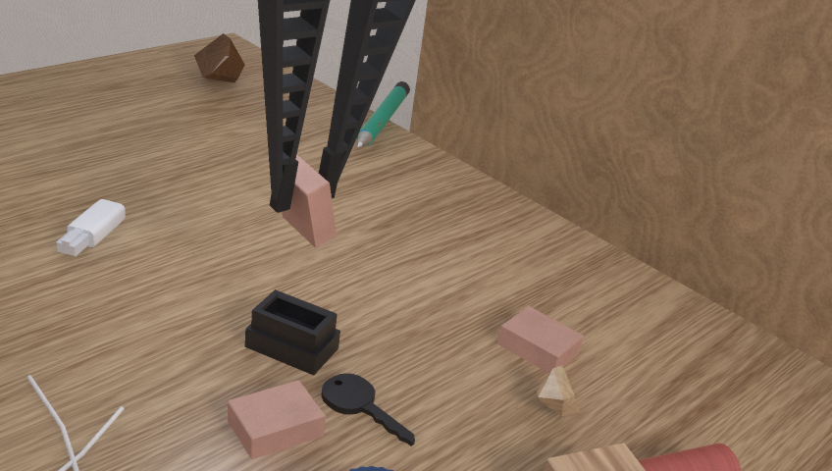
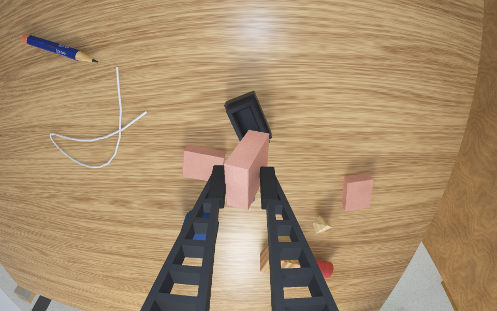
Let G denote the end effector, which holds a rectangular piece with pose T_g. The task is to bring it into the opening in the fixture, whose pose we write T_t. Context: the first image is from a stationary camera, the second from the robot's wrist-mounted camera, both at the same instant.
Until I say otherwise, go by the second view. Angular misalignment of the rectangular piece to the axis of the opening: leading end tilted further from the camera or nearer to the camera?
Nearer
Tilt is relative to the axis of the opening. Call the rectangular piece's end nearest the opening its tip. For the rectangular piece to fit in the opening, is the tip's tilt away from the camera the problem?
No
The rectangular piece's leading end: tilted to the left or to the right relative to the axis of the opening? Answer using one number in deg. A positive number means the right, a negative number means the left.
+17.5
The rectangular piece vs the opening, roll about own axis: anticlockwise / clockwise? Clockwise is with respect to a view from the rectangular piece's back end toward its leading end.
Clockwise
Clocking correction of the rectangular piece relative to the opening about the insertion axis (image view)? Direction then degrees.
CCW 24.3 deg
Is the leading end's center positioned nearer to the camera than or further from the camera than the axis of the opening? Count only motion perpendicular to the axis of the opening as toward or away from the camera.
Nearer
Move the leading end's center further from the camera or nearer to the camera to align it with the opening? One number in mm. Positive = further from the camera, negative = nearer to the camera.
+3.5
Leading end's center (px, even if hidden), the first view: (309, 226)
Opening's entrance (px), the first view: (294, 311)
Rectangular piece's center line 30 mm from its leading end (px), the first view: (302, 183)
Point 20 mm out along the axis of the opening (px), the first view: (297, 279)
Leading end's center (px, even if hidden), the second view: (258, 151)
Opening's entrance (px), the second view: (248, 127)
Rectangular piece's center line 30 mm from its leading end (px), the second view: (241, 180)
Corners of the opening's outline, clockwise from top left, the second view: (232, 114), (249, 107), (263, 140), (247, 145)
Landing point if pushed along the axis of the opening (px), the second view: (258, 123)
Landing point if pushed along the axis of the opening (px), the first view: (303, 303)
